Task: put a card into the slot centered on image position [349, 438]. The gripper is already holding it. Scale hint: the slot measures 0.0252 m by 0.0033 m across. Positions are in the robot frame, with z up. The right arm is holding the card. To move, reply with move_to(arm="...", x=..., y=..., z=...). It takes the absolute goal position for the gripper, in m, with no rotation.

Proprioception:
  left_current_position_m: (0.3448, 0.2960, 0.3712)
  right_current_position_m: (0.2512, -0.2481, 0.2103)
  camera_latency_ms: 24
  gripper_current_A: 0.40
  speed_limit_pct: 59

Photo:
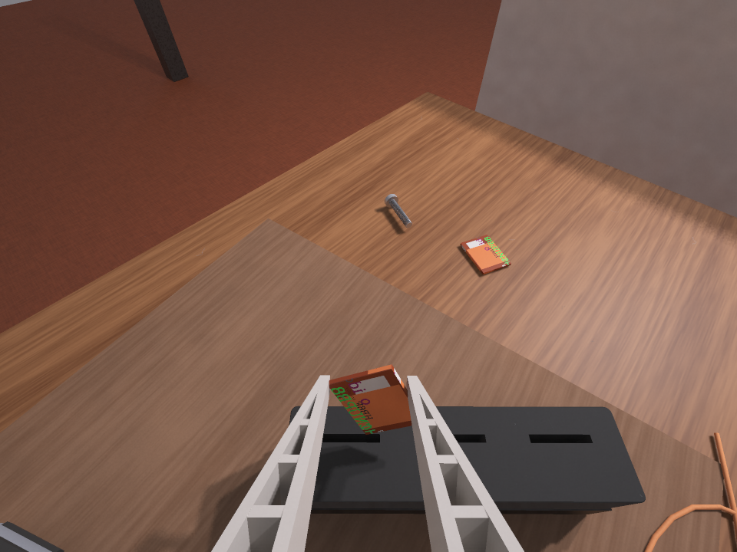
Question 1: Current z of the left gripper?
0.3712 m
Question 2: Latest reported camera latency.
24 ms
